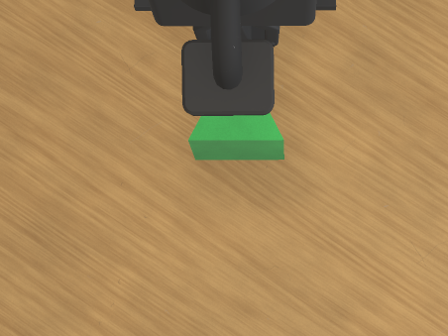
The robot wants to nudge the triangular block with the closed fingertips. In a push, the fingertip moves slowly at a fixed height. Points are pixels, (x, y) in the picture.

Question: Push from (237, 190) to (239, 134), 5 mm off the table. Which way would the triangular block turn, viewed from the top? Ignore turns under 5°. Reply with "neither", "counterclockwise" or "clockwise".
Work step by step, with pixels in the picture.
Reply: In the picture, it goes mostly up.
The center of mass is at (238, 120). Projected to the push's height, it's at (239, 128).
The push's line passes through the center of mass.
Pushing up, through the center of mass, slides it with almost no turn.
Answer: neither
